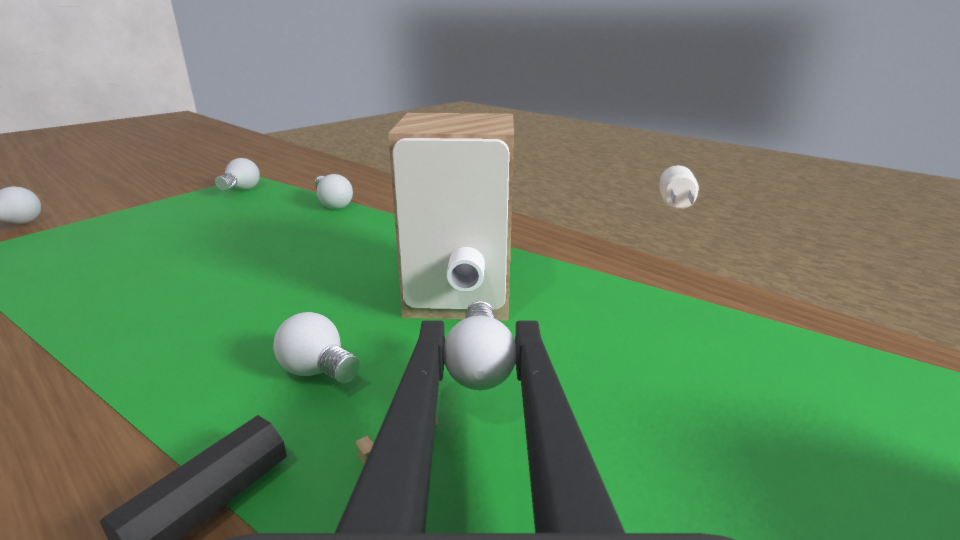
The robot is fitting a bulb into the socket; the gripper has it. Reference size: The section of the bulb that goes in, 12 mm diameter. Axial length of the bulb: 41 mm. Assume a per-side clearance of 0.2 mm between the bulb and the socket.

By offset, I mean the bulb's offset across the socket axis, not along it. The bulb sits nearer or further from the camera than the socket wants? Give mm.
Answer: Further, 3.2 mm.

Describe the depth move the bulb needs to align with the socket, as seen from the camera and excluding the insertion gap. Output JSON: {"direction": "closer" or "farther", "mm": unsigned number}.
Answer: {"direction": "closer", "mm": 3.2}

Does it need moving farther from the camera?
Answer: No.

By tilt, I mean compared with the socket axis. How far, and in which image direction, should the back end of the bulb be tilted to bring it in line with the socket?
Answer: 3° to the left

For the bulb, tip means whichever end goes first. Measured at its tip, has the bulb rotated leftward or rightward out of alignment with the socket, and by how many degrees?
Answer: Leftward, 3°

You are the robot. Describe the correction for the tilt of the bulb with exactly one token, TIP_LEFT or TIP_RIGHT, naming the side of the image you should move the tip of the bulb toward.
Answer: TIP_RIGHT

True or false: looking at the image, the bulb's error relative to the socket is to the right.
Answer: True
